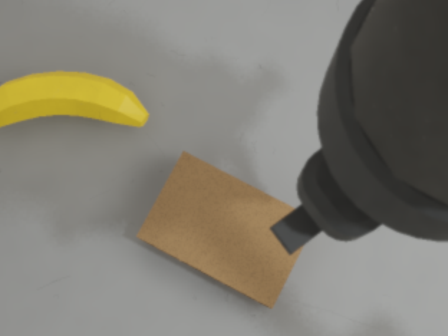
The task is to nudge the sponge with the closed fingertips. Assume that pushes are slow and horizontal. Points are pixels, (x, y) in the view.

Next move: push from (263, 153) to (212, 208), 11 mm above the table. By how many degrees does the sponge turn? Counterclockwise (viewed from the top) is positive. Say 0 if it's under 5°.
23
